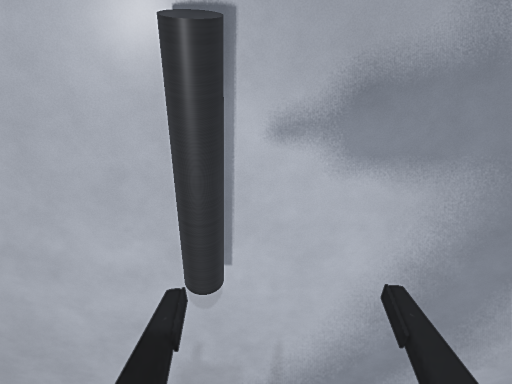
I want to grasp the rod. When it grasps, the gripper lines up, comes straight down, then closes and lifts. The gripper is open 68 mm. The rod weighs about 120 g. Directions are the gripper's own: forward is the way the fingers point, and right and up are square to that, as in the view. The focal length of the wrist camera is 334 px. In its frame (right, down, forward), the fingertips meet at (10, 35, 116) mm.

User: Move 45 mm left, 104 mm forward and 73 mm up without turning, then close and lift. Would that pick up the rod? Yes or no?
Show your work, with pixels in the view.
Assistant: Open fingertips: (107, 16) and (250, 15)
Their height above the table: 11 mm
Way in: clear.
The fingers overlap it by 19 mm from their tips.
Width at the pads: 30 mm
Once gripped, the pads press on it head-on.
Weight: about 120 g
Center of mass: (199, 179), 91 mm horizontally from the middle of where it's gripped
The pads can hold that.
Answer: Yes

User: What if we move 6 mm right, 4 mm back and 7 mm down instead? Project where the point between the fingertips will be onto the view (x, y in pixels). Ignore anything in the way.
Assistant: (302, 315)

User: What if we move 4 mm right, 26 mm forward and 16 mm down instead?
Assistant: (287, 267)

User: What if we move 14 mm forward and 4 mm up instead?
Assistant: (281, 256)
